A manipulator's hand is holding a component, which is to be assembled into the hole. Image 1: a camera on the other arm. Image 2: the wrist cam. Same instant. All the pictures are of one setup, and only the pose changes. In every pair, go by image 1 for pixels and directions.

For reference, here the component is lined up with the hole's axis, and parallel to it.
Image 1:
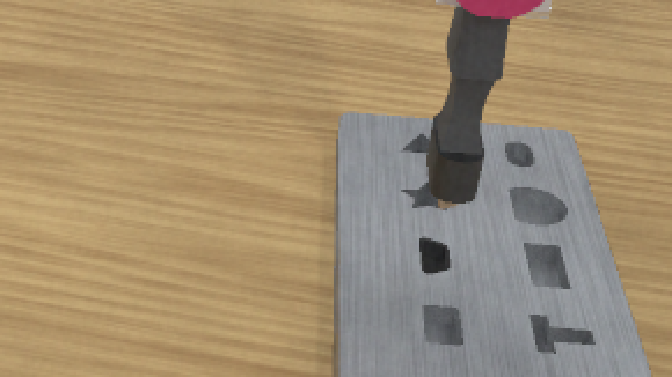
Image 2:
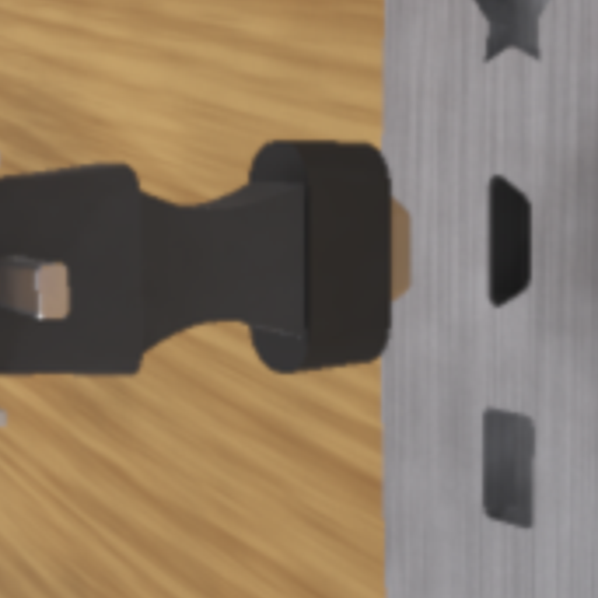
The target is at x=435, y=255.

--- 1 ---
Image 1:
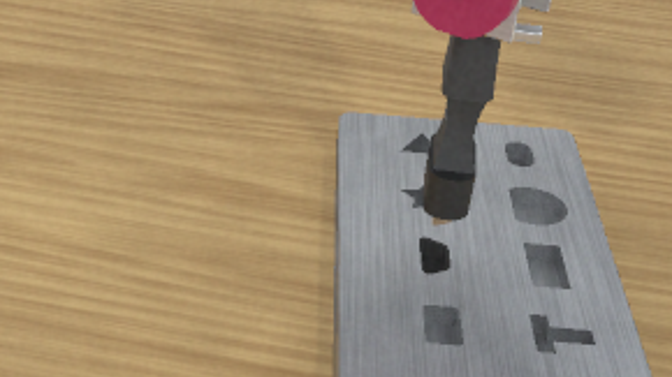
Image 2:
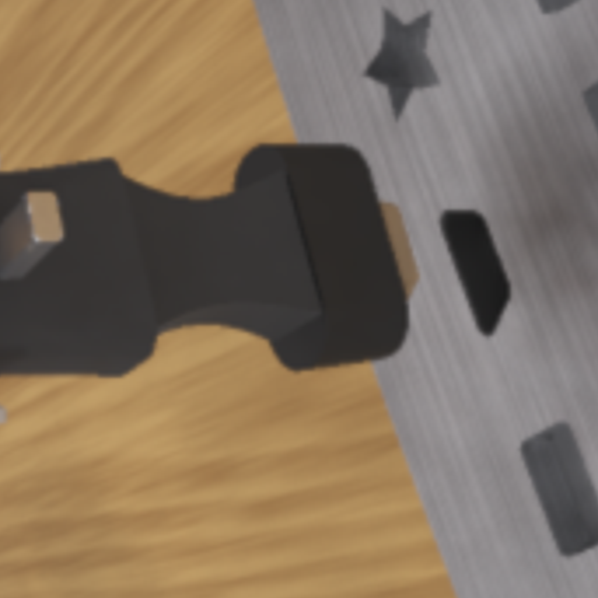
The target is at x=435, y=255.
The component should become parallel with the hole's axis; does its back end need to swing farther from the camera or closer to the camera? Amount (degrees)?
0.0 degrees

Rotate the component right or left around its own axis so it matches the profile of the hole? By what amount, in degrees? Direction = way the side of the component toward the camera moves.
4.5 degrees right

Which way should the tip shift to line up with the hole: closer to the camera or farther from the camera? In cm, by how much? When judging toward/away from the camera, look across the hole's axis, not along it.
0.27 cm closer
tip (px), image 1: x=442, y=212
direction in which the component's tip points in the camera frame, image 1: [-0.05, 0.78, 0.62]

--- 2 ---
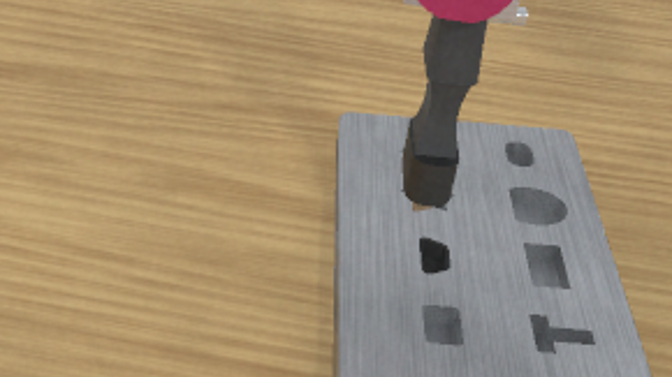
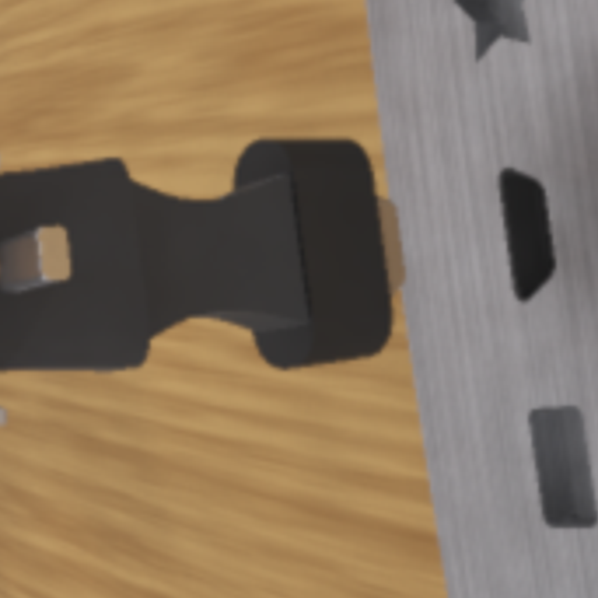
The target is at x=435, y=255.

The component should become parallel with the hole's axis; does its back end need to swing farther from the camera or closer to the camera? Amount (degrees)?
0.3 degrees farther

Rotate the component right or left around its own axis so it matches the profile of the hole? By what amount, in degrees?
0.0 degrees
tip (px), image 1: x=421, y=198
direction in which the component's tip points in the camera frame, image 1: [-0.08, 0.78, 0.63]

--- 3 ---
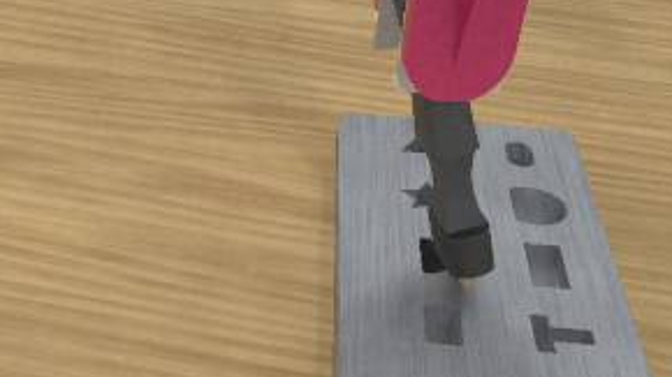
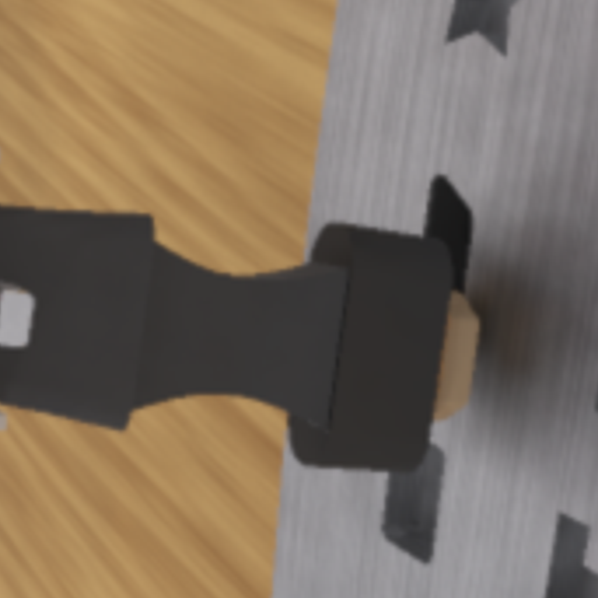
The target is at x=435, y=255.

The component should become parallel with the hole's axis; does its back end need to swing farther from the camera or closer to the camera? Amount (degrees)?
3.7 degrees closer

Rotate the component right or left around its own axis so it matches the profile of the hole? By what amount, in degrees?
11.1 degrees left

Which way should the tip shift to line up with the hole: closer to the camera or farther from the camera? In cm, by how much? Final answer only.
0.80 cm farther
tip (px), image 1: x=466, y=274
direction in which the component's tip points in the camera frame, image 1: [0.23, 0.84, 0.49]

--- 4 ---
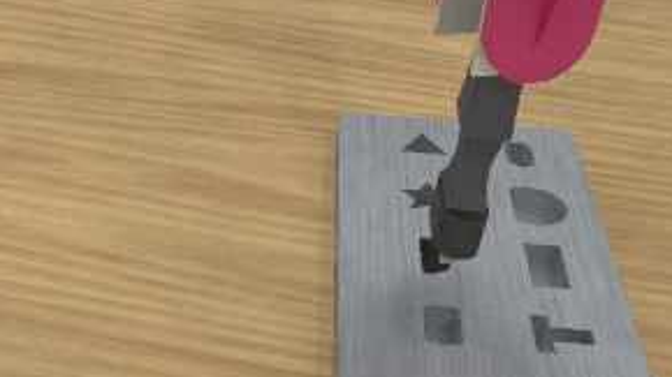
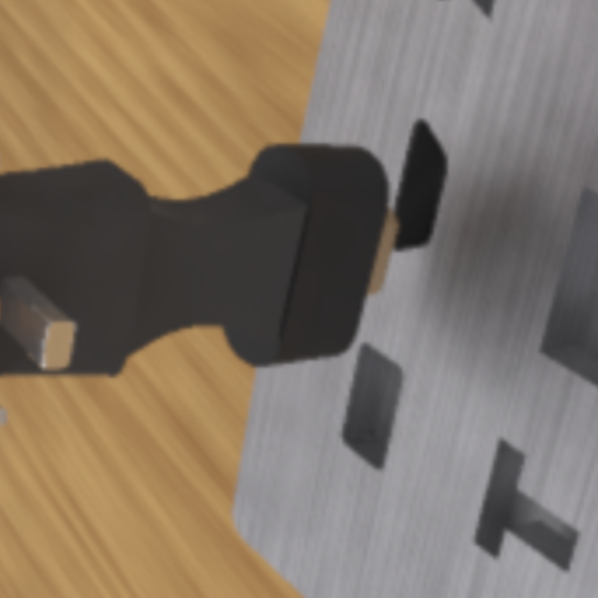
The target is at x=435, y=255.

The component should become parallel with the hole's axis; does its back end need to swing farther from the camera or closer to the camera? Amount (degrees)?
2.0 degrees closer

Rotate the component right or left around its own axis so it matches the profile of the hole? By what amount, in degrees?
0.8 degrees right

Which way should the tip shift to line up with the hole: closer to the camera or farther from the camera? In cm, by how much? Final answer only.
0.57 cm farther
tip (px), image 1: x=447, y=250
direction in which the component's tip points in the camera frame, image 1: [-0.11, 0.79, 0.60]
